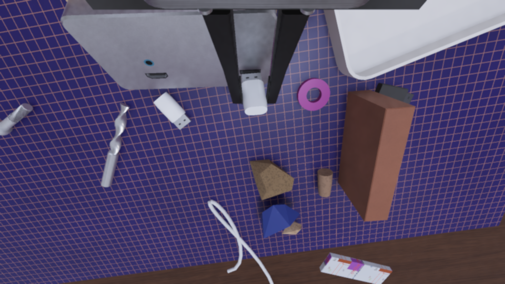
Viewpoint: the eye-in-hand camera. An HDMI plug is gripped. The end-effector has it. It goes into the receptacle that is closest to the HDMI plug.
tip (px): (251, 75)
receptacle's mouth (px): (250, 72)
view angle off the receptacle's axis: 51°
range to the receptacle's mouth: 17.2 cm
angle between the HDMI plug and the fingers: 78°
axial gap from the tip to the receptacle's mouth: 3 mm
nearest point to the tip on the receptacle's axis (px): (250, 76)
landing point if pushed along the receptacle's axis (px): (250, 71)

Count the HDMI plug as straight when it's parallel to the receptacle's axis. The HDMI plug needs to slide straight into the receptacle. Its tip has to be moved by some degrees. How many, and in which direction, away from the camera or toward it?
7 degrees, toward the camera.

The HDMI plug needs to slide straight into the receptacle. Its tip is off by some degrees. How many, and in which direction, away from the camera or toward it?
7 degrees, away from the camera.

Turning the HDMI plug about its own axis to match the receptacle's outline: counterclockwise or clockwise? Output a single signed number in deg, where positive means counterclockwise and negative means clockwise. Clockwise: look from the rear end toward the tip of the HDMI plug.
0

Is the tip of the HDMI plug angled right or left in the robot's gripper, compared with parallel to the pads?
left

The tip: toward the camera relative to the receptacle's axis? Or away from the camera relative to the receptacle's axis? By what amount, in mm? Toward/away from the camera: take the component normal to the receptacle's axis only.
toward, 1 mm

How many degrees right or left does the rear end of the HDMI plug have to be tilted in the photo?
4° left.

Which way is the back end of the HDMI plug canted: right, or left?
It's canted right.
